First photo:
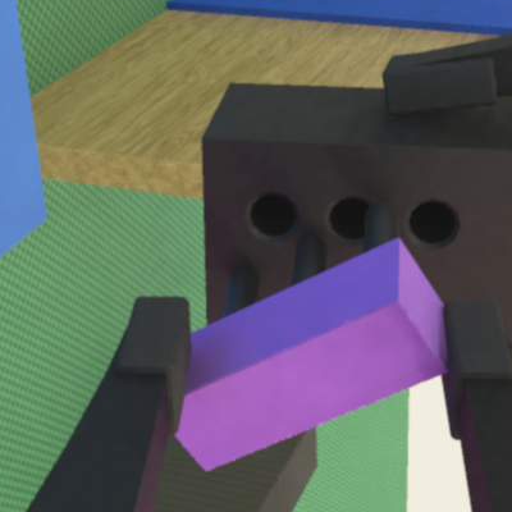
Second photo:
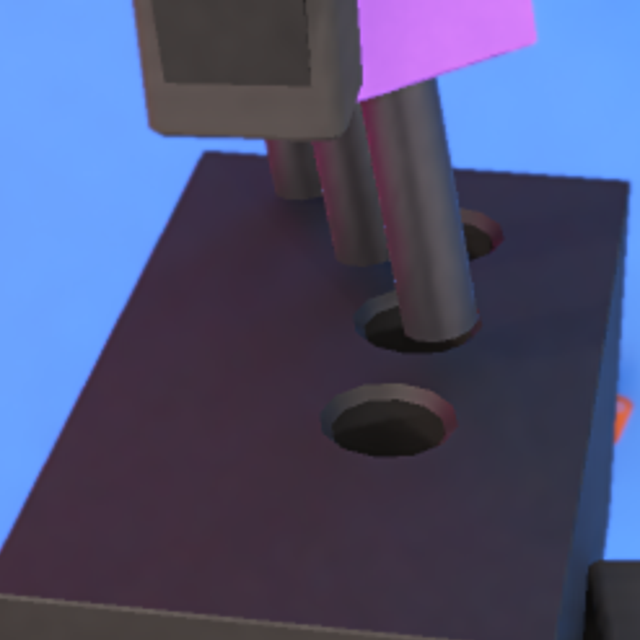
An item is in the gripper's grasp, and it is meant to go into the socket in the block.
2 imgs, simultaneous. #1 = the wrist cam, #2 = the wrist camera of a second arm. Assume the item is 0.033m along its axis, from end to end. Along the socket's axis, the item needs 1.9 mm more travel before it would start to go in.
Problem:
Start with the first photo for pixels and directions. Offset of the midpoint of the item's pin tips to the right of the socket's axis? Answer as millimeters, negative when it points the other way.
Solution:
-5.2

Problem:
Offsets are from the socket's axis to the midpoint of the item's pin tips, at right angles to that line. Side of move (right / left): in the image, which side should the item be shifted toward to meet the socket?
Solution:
Right

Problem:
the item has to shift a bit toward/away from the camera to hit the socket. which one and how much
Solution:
toward, 4.8 mm

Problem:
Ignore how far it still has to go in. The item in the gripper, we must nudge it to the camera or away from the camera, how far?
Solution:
To the camera, 4.8 mm.

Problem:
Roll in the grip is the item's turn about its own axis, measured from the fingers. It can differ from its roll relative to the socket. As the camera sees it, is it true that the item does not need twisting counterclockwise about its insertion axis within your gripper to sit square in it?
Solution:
Yes

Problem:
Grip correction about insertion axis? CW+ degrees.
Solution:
+32°

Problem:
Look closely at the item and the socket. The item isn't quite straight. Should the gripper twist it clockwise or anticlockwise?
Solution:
clockwise

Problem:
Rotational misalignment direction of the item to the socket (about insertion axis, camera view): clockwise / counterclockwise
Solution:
counterclockwise

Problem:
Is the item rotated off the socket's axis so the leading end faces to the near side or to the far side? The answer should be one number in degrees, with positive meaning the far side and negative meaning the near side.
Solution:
-9

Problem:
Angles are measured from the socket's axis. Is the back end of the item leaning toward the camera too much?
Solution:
No

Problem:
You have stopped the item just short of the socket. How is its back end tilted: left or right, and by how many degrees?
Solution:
Right, 2°

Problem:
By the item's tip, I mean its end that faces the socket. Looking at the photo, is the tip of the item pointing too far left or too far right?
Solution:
It's pointing too far left.

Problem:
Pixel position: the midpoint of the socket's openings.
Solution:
[351, 220]

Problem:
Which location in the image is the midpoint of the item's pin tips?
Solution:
[311, 249]

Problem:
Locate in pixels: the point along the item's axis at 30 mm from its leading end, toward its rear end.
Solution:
[297, 377]

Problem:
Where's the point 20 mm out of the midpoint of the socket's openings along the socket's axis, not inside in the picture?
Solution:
[344, 277]

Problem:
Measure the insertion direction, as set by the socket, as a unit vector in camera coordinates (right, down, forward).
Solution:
[0.09, -0.42, 0.90]

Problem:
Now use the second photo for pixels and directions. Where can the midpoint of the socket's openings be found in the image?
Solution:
[417, 320]

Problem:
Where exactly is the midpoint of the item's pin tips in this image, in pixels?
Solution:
[369, 248]

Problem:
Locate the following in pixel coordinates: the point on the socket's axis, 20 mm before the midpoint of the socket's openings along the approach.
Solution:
[420, 33]

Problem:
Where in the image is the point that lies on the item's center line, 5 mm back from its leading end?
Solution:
[356, 182]

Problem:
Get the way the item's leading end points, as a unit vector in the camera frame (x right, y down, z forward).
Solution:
[0.18, 0.84, 0.51]

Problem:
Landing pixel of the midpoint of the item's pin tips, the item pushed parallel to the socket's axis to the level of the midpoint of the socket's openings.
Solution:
[369, 273]

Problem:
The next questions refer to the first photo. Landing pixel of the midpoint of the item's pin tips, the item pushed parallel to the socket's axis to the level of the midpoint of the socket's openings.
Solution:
[312, 244]

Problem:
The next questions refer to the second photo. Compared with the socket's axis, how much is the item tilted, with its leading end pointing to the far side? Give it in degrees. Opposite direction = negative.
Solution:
0

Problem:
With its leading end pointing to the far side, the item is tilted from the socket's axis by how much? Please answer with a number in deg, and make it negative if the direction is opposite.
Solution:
0

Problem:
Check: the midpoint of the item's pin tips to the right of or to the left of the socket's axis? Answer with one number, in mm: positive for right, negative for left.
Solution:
-3.2

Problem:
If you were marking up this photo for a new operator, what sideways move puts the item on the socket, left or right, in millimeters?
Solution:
Right, 3.2 mm
